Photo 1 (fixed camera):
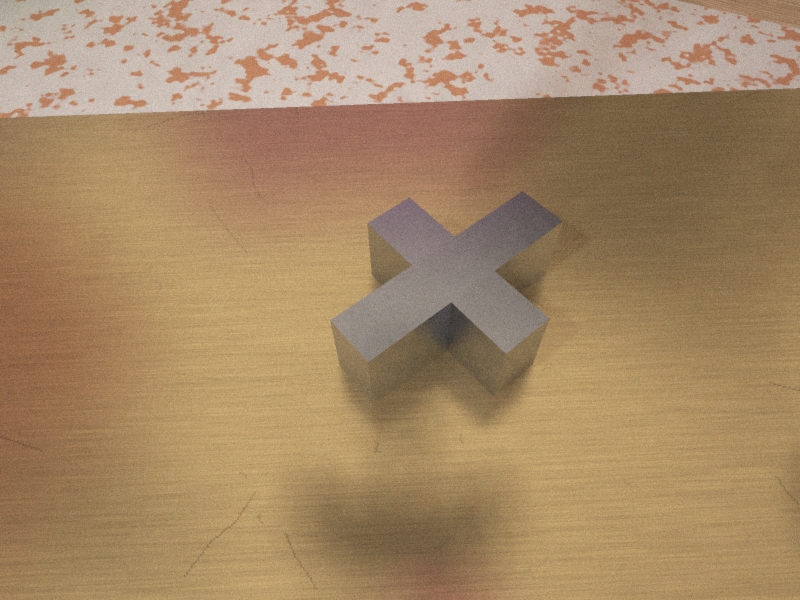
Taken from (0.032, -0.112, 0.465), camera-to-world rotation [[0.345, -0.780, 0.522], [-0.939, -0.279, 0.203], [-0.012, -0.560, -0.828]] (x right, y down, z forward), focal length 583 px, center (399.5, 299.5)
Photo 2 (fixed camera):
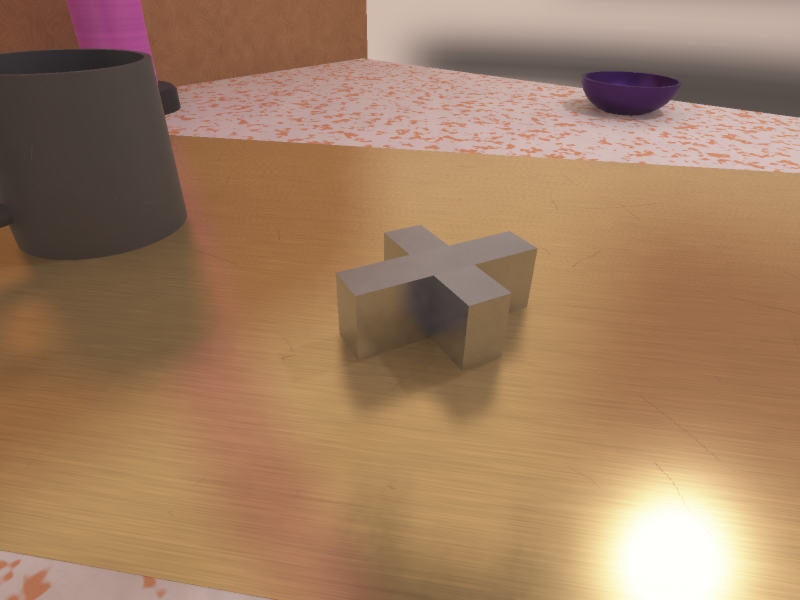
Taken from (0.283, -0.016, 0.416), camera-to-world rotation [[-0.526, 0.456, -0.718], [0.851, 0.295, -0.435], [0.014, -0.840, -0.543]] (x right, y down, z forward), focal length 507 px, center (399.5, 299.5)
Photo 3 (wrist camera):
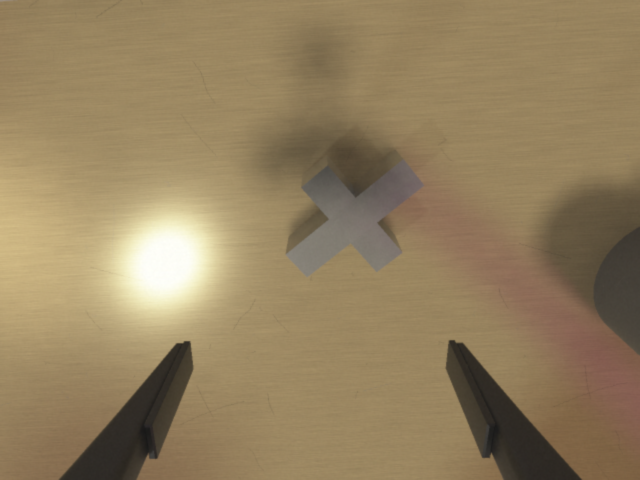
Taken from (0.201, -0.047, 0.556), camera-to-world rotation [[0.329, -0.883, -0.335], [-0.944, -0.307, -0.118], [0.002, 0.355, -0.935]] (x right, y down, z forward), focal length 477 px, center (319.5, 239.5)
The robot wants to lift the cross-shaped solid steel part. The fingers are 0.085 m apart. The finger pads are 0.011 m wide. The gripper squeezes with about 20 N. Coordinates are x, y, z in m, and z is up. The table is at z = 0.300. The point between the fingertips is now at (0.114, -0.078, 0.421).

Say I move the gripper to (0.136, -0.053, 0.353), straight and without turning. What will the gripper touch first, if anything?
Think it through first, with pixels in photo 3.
Path of the gripper's tip: (319, 354) to (283, 209)
Height above the table: 0.121 m to 0.053 m
Nothing is in the way.
Answer: Nothing

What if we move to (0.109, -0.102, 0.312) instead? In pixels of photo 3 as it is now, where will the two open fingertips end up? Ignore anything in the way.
(281, 259) and (433, 259)

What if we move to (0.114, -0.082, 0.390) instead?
(221, 312) and (436, 312)
